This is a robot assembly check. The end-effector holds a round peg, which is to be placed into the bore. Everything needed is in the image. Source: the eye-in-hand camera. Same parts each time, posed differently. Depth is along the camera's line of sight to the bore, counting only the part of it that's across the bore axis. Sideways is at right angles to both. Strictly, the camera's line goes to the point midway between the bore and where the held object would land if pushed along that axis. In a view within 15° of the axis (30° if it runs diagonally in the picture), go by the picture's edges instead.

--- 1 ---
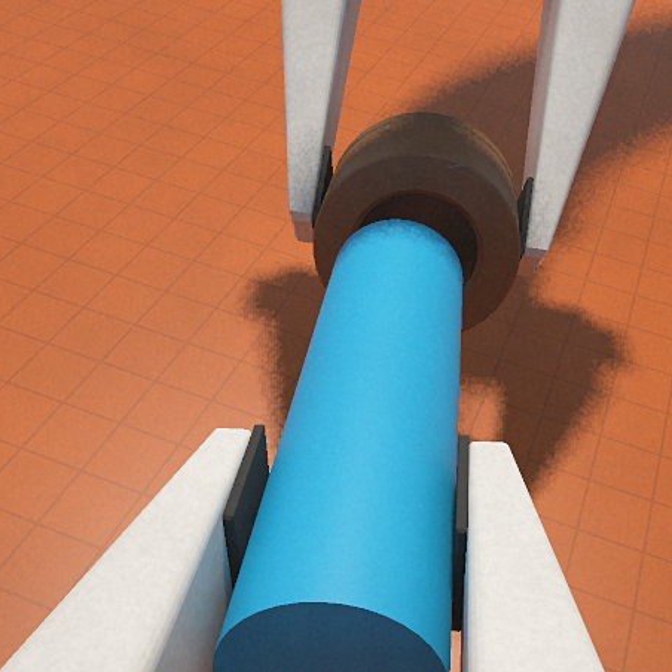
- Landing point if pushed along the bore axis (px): x=402, y=252
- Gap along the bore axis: 10.2 mm

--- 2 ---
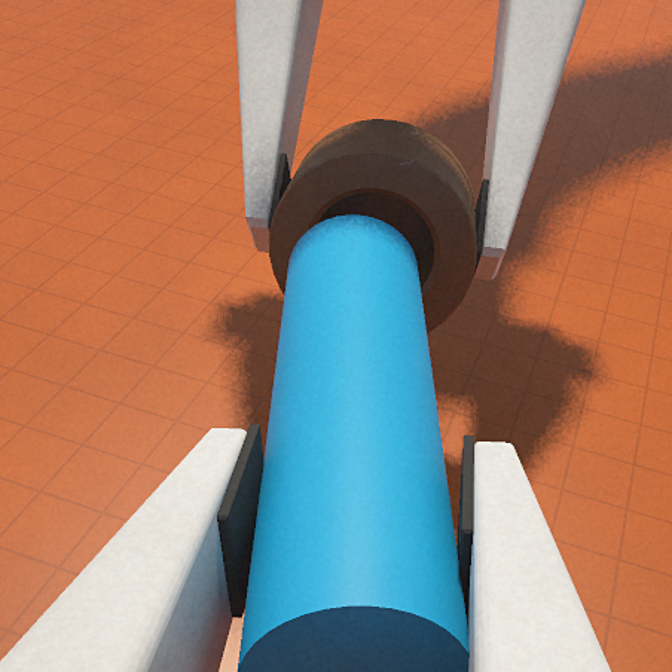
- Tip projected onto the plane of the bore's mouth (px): x=359, y=252
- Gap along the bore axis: 9.8 mm

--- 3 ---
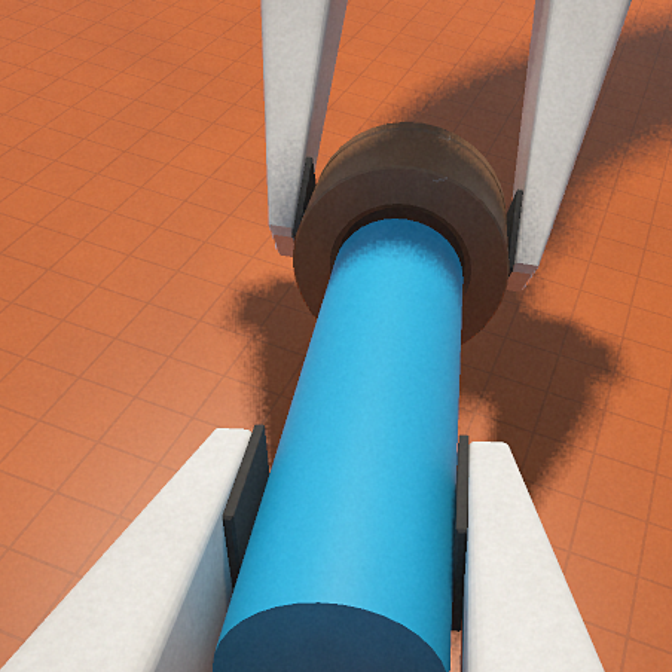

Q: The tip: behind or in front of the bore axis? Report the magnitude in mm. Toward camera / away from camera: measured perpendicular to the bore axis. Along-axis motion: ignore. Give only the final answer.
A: 0.0 mm
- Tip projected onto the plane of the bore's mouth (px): x=399, y=269
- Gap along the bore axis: 3.1 mm

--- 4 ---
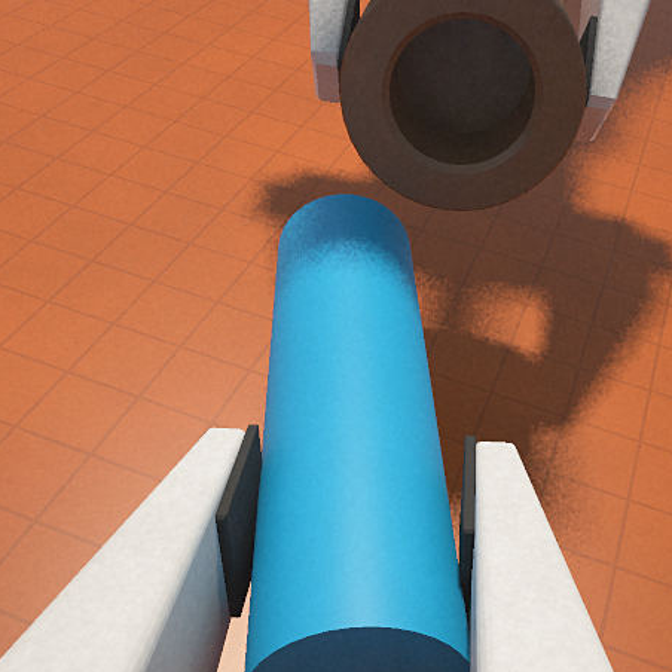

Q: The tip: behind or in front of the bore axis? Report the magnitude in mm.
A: 28.5 mm behind
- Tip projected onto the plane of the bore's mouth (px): x=346, y=246
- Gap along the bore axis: 2.5 mm

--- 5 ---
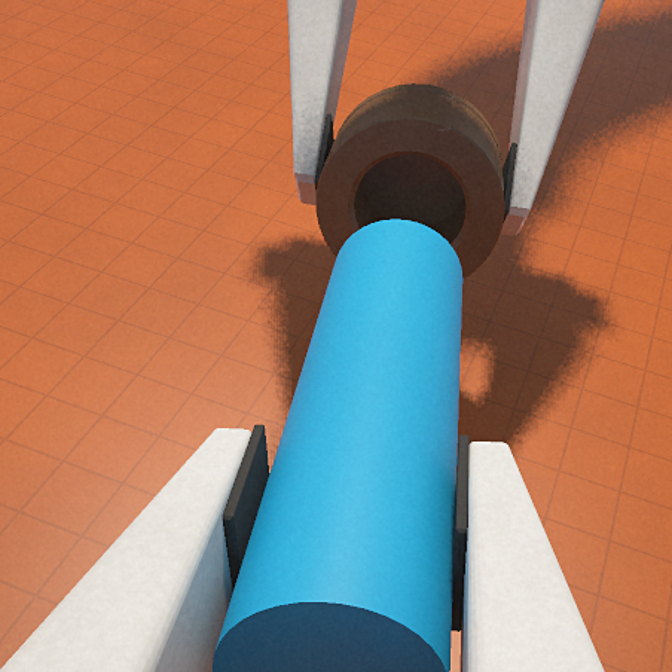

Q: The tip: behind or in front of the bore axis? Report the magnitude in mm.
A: 0.0 mm
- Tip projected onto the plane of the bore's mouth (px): x=409, y=211
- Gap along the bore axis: 28.5 mm

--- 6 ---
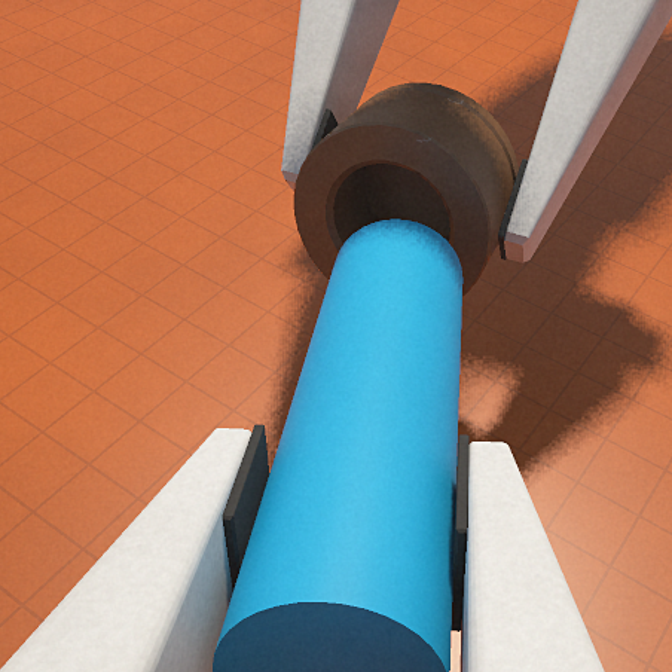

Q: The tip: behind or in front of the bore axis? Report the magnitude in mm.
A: 0.3 mm behind
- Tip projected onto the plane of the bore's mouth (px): x=418, y=250
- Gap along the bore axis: 10.8 mm
